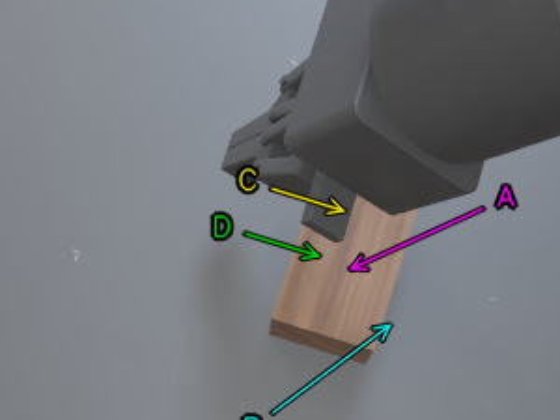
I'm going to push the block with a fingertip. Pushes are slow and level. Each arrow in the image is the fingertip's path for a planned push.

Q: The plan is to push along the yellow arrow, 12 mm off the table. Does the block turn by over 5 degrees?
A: Yes.

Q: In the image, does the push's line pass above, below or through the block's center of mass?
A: Above it

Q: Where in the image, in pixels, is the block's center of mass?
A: (342, 270)

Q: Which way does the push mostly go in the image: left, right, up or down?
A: right

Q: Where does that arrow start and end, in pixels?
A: From (271, 188) to (343, 210)
